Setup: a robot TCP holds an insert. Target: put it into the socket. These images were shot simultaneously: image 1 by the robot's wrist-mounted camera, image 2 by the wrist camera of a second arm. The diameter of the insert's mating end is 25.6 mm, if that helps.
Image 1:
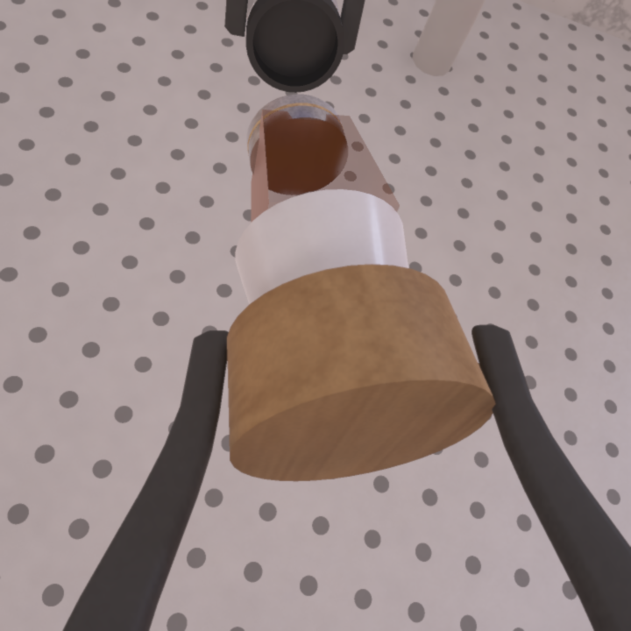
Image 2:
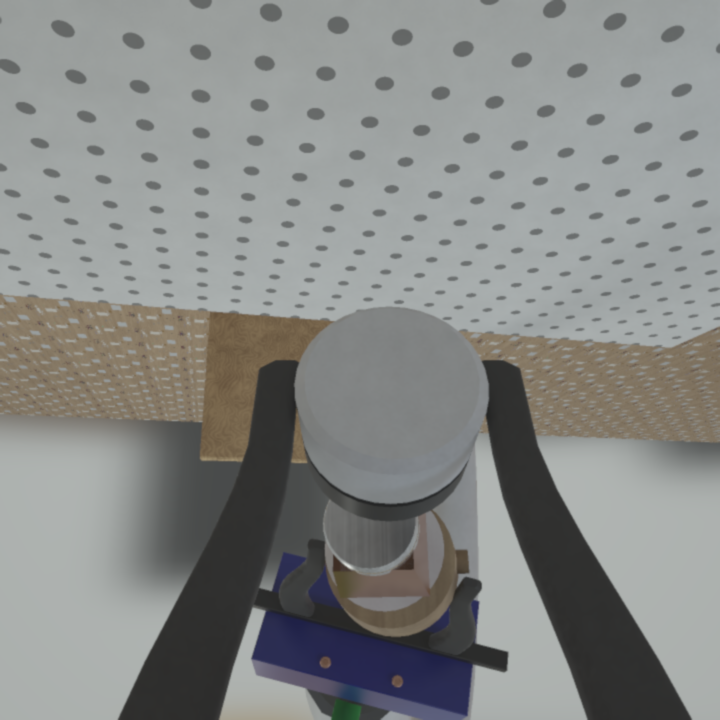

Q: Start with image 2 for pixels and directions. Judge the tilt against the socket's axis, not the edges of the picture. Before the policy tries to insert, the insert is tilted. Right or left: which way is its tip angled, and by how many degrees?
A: Left, 7 degrees
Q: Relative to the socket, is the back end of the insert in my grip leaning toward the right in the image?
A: Yes
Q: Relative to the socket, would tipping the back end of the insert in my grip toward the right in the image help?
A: No
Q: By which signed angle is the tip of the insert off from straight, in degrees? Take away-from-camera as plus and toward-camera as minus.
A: -7°
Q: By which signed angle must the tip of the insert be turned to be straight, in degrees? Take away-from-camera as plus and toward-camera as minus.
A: +7°
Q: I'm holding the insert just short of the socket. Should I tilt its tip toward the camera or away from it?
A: Away from the camera.
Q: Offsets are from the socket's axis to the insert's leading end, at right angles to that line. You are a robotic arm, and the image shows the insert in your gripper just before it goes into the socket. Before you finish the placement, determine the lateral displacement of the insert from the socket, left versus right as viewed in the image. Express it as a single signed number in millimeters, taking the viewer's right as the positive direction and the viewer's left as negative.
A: -2.7 mm
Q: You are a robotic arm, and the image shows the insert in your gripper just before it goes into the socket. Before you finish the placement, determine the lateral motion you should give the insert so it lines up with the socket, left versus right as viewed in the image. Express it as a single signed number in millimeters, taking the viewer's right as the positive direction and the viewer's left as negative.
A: +2.7 mm
